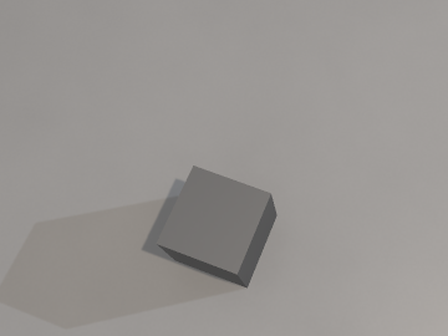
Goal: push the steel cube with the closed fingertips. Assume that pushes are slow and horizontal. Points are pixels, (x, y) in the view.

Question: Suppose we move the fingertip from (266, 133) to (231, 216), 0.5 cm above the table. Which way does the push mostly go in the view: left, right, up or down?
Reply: down

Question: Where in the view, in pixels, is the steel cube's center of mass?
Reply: (221, 228)

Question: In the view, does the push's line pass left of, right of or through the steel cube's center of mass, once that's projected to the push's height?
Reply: Through it

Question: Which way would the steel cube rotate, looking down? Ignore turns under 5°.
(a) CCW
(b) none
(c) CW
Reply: b
